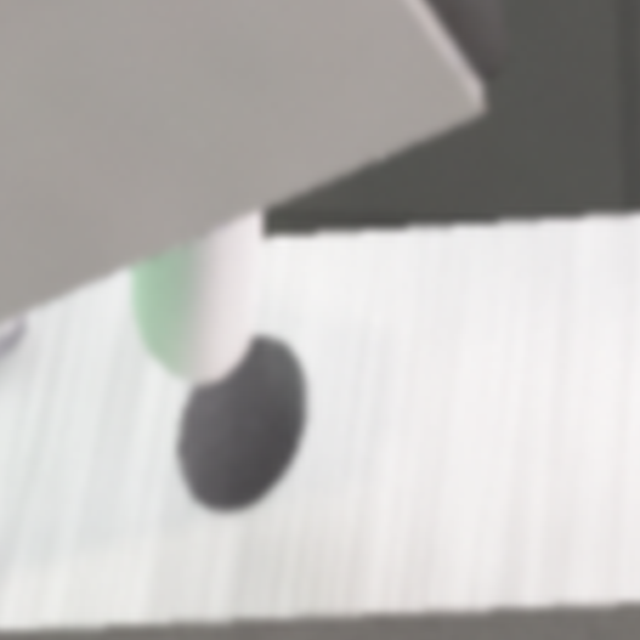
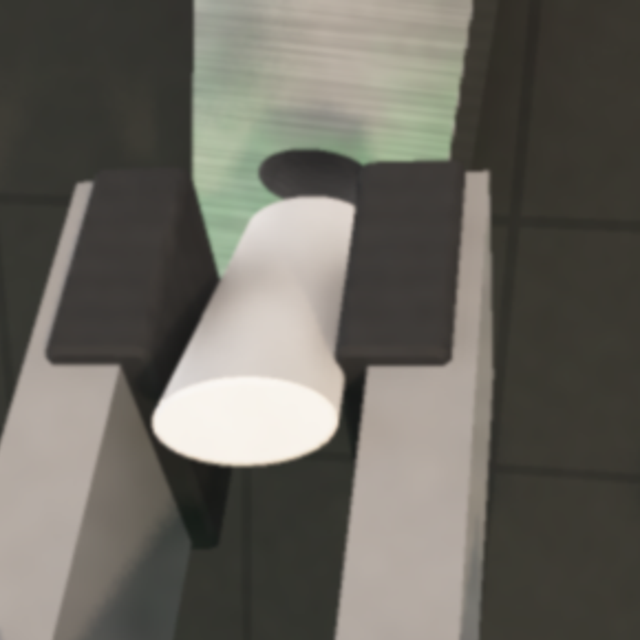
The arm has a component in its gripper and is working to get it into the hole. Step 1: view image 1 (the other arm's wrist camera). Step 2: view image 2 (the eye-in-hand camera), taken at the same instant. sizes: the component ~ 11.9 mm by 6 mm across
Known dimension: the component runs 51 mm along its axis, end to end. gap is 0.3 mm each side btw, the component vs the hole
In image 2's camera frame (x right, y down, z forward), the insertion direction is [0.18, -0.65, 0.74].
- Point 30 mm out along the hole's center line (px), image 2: (266, 333)
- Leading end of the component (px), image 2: (308, 227)
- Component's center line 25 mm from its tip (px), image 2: (283, 303)

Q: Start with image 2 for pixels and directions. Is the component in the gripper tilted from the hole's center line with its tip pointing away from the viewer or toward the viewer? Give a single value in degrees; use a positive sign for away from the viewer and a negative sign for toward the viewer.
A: 14

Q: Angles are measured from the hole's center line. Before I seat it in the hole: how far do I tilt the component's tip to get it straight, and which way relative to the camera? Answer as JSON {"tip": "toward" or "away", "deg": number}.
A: {"tip": "toward", "deg": 14}
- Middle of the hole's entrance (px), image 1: (243, 422)
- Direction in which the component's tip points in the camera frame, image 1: [-0.04, 0.69, 0.73]
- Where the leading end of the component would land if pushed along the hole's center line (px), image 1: (230, 430)
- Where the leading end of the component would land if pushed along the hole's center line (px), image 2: (321, 185)
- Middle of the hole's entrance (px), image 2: (317, 179)

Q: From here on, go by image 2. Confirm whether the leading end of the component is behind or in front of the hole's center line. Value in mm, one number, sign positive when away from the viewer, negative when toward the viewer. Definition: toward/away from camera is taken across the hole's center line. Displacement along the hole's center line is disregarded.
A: 0.4

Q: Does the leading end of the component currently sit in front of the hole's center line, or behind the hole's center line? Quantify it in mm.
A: Behind, 0.4 mm
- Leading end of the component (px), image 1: (192, 294)

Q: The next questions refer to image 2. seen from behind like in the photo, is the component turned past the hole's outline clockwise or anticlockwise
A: anticlockwise

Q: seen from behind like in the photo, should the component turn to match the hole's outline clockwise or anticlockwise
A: clockwise
